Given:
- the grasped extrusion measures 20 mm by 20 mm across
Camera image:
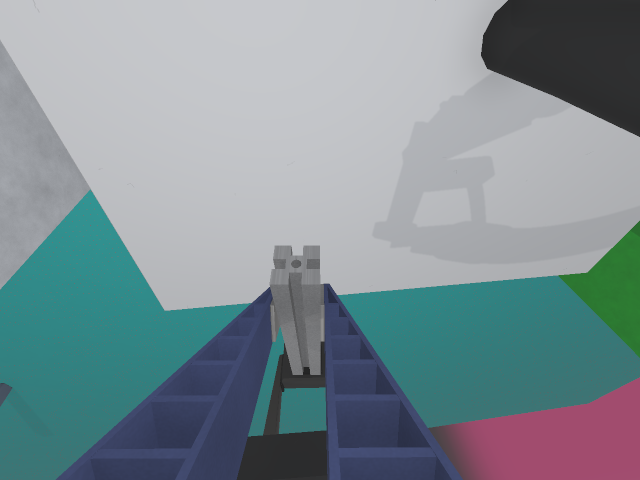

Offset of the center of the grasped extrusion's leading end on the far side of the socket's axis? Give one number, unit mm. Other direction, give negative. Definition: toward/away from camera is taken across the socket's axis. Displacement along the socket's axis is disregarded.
-1.9
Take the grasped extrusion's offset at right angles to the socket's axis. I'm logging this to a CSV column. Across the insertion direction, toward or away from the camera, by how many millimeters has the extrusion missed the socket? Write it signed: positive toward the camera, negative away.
1.9
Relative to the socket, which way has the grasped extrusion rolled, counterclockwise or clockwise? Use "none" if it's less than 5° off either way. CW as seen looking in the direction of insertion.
none
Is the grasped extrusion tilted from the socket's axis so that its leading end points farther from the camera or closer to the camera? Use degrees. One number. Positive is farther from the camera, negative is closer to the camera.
-1
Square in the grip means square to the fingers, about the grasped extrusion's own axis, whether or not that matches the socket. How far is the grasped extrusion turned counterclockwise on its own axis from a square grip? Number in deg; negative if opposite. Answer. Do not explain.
0
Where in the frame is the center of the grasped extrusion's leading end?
(307, 360)
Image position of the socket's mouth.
(307, 358)
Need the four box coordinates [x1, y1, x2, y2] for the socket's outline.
[292, 344, 321, 373]
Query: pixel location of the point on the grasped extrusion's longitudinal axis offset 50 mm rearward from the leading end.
(304, 333)
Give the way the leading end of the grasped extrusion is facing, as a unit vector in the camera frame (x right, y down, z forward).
[0.00, 0.66, 0.75]
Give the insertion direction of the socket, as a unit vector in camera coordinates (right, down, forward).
[0.01, 0.65, 0.76]
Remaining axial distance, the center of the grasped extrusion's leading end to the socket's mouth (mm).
1.1 mm
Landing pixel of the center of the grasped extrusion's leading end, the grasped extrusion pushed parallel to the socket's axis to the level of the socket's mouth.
(307, 361)
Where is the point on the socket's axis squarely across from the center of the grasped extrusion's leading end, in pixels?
(307, 358)
